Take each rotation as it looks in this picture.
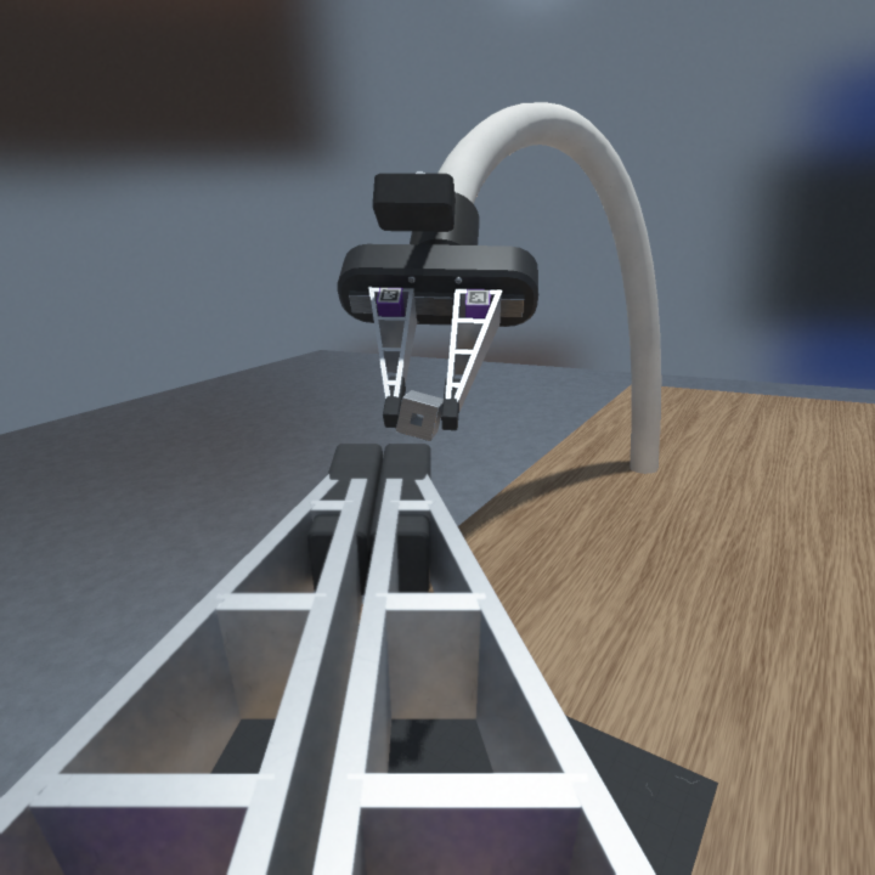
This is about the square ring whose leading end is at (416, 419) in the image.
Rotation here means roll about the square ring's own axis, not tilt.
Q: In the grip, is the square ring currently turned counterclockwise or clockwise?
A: Clockwise

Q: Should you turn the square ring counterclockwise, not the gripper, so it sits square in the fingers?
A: Yes
